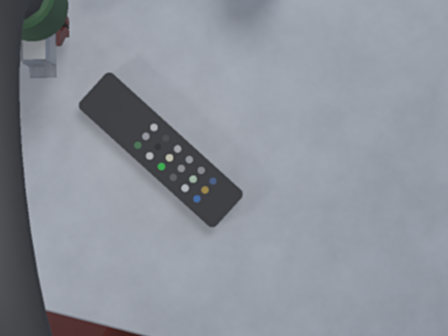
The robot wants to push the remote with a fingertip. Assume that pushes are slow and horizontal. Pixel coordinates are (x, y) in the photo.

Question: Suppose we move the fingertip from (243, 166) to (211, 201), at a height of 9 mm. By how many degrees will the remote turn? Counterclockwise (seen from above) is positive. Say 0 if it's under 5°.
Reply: -21
